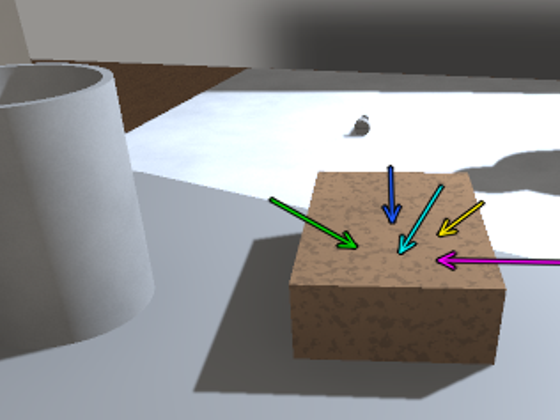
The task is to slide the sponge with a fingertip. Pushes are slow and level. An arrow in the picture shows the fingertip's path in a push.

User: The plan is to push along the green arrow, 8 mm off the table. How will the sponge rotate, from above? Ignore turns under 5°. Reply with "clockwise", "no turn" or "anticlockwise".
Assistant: clockwise
